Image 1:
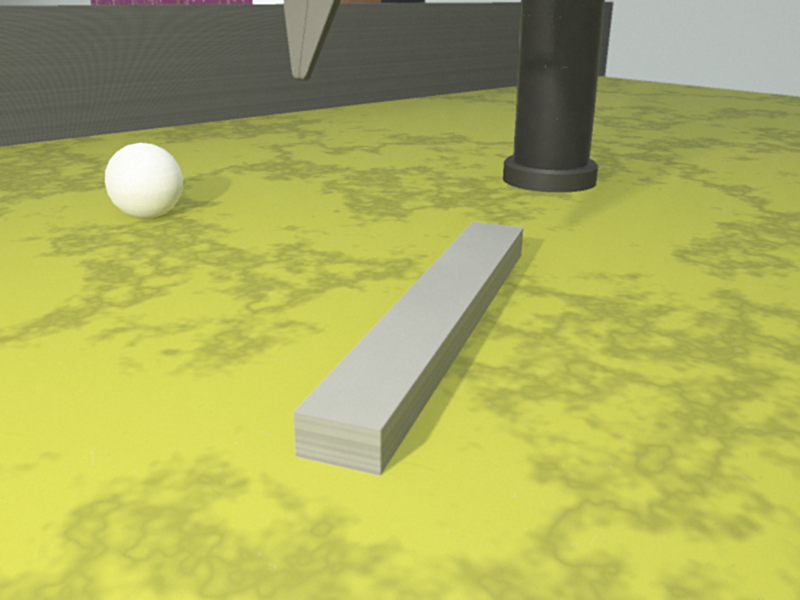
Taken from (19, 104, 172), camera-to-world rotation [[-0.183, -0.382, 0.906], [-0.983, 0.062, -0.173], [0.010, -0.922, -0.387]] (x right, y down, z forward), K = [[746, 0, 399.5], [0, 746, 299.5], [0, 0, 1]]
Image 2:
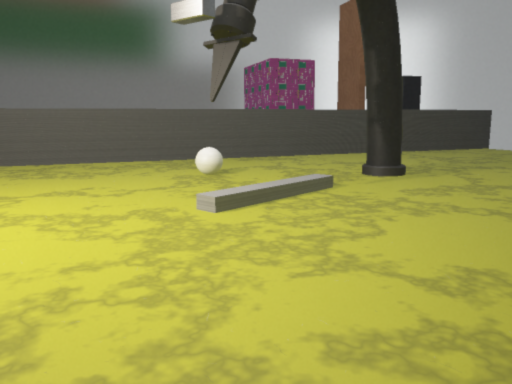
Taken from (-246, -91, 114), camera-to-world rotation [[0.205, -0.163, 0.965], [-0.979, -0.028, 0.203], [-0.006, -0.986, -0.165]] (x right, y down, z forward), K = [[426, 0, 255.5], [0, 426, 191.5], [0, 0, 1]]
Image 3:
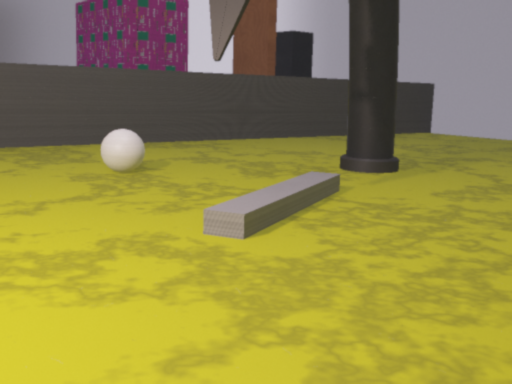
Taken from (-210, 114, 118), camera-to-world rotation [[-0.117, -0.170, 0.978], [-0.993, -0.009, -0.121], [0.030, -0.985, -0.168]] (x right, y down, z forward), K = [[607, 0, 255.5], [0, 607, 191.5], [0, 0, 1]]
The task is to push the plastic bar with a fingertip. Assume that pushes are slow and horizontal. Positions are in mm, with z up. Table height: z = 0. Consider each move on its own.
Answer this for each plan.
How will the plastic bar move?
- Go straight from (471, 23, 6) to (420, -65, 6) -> It slides, and turns clockwise by about 25° (seen from above).
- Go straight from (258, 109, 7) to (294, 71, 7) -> It slides along with almost no turn.
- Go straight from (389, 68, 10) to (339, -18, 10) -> It slides, and turns counterclockwise by about 30° (seen from above).
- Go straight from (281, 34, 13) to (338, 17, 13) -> It slides along with almost no turn.
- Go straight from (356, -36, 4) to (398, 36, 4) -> It slides, and turns counterclockwise by about 20° (seen from above).
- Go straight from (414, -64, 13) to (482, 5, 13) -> It slides, and turns counterclockwise by about 25° (seen from above).
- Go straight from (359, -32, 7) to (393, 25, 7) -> It slides, and turns counterclockwise by about 15° (seen from above).
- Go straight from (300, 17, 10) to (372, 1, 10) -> It slides along with almost no turn.
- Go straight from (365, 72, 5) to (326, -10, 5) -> It slides, and turns counterclockwise by about 30° (seen from above).
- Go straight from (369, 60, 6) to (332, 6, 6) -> It slides, and turns counterclockwise by about 20° (seen from above).
